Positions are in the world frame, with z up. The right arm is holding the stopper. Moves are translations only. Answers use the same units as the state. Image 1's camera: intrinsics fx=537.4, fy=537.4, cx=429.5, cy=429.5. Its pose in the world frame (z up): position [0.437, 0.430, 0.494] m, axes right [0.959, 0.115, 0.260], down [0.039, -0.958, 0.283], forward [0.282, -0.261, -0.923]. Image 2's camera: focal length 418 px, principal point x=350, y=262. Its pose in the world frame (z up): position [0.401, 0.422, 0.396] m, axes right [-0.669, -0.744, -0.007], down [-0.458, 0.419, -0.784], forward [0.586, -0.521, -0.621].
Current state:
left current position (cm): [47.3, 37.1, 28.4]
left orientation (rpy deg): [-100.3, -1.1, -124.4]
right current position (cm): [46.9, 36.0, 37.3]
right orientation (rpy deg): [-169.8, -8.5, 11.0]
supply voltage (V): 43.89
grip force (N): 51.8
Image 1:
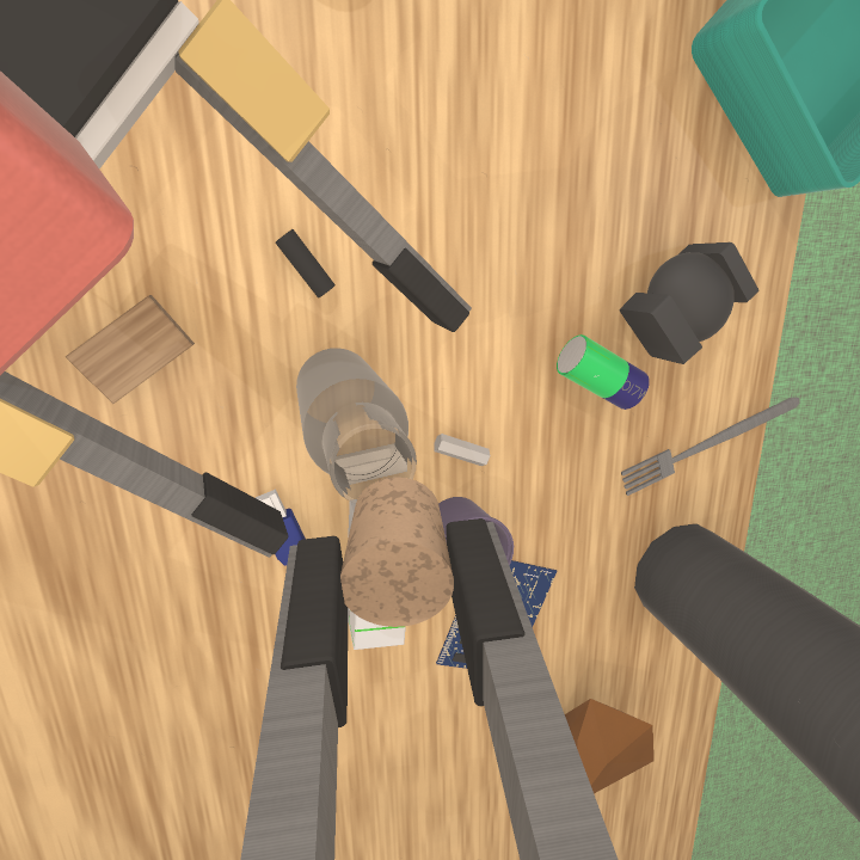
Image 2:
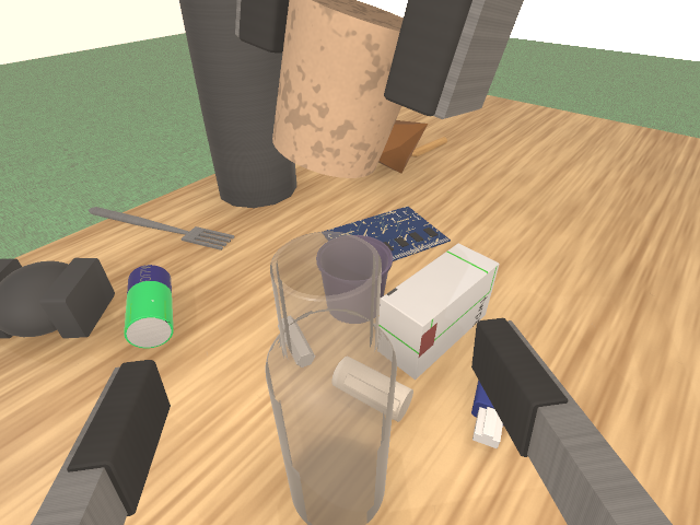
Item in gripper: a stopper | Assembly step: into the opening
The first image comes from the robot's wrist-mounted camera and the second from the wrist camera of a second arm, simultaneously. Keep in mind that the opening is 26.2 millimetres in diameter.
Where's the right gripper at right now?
[46.9, 36.0, 37.3]
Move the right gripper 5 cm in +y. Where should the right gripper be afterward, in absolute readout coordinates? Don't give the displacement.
[46.9, 41.0, 37.3]
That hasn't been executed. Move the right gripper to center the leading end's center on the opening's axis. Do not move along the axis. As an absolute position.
[46.7, 36.3, 37.3]
